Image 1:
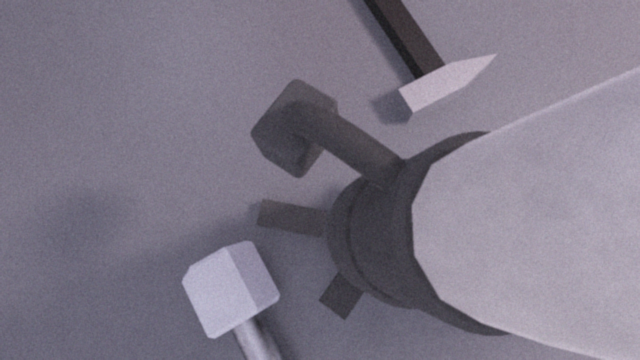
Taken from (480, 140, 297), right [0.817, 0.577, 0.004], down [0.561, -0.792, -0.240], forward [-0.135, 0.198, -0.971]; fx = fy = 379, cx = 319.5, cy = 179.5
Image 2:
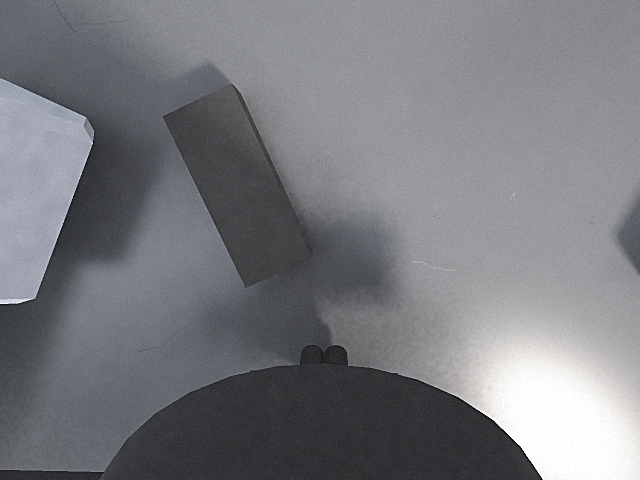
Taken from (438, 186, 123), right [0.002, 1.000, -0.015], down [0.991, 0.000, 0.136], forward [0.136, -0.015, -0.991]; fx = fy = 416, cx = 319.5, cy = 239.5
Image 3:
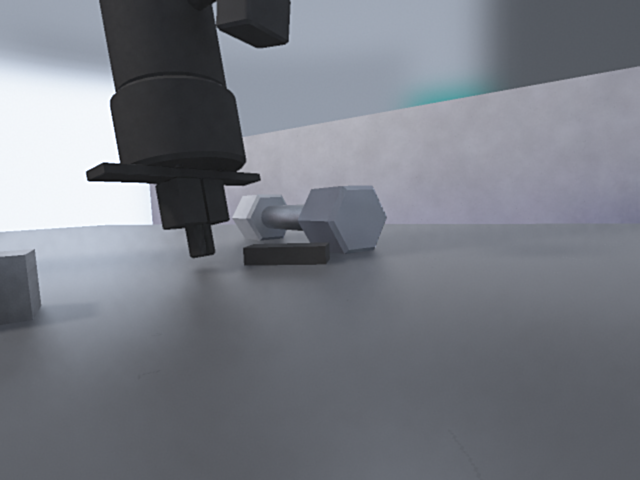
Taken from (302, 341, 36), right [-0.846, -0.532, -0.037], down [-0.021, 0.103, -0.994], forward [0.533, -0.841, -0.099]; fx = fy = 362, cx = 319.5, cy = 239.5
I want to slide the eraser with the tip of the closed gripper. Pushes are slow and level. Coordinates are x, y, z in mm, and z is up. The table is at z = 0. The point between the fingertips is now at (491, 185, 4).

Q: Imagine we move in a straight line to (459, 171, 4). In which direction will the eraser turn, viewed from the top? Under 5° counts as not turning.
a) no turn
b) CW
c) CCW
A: a
